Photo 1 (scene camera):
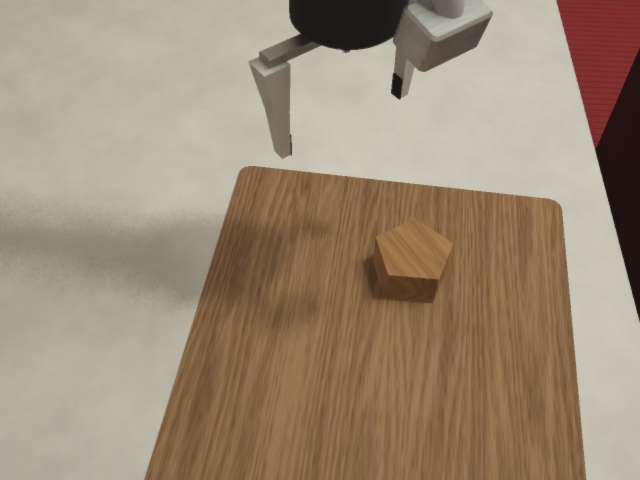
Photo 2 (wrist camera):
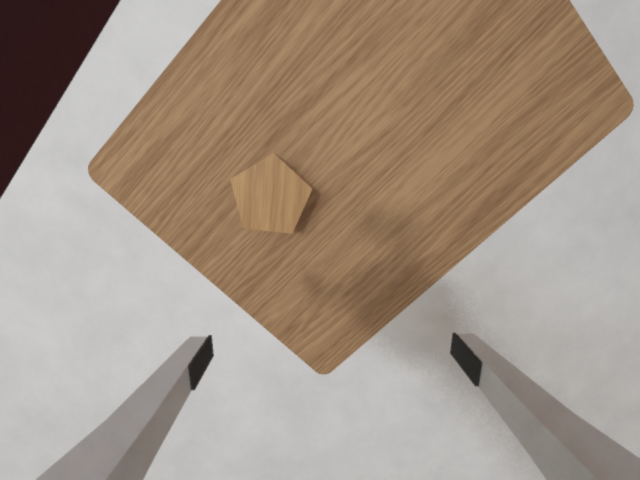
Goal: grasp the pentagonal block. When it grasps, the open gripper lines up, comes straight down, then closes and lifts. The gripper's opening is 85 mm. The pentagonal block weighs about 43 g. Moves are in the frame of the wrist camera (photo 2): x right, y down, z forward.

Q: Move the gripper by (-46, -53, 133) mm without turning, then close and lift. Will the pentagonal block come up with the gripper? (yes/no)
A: yes

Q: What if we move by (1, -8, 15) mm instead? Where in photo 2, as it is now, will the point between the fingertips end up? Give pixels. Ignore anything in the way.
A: (333, 311)

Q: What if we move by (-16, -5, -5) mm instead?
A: (287, 334)
